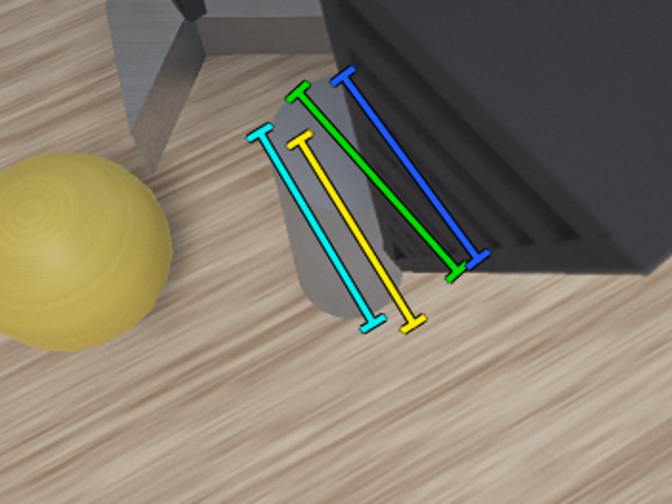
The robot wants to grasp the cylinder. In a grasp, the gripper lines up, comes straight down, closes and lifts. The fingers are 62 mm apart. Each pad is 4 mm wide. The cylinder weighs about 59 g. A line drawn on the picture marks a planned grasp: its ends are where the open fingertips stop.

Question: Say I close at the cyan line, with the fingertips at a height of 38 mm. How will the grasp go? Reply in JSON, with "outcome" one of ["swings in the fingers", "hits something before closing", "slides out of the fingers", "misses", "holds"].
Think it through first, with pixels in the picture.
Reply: Open fingertips: [259, 132] and [373, 323]
Way in: clear.
The fingers overlap it by 40 mm from their tips.
Width at the pads: 30 mm
Once gripped, the pads press on it about 5° from head-on.
Weight: about 59 g
Center of mass: [348, 215], 9 mm horizontally from the middle of where it's gripped
The pads can hold that.
Answer: {"outcome": "holds"}
